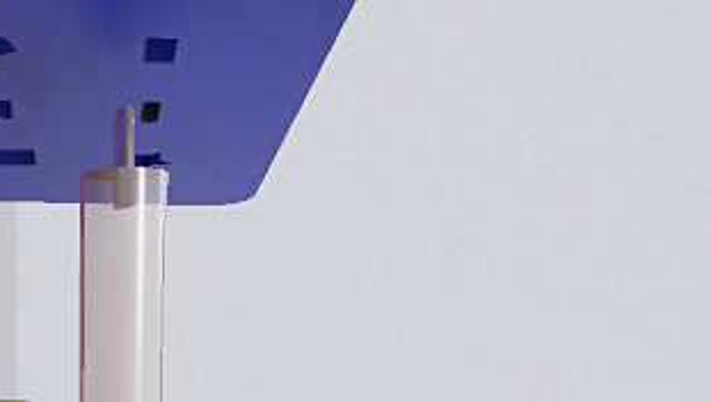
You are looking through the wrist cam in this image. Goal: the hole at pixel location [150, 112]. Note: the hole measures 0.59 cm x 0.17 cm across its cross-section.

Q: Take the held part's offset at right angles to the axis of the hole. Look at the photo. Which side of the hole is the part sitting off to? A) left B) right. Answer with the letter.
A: A
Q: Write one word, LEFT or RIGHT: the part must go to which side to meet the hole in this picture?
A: RIGHT
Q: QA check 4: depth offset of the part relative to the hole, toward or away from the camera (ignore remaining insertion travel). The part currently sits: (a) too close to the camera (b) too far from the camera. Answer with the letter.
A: a
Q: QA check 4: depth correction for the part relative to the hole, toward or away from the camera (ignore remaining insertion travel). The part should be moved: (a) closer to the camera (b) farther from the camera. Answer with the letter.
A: b
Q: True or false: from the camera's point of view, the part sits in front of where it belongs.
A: True
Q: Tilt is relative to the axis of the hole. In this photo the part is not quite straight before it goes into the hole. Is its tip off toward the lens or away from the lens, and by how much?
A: Toward the lens, 11°
